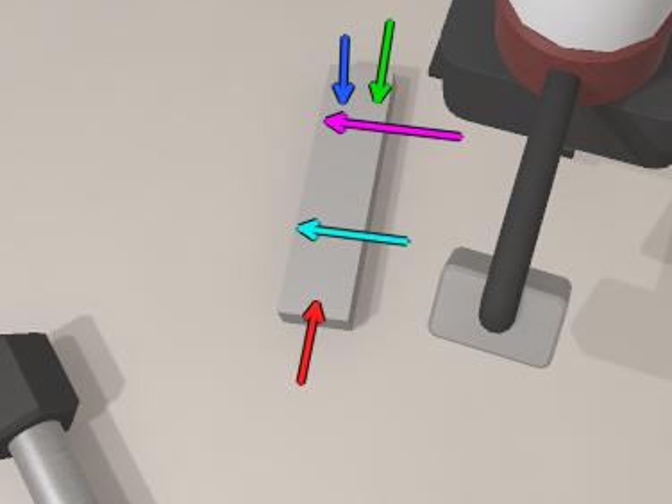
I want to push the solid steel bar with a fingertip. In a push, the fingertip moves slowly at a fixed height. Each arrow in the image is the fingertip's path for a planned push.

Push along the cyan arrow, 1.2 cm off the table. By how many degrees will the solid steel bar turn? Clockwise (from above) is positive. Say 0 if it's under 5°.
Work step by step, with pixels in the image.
The push goes from [405, 241] to [300, 228].
In the image, it goes mostly left.
The center of mass is at [340, 192].
The push's line passes below the center of mass.
Pushing left, below the center of mass, turns it clockwise.
Answer: 33
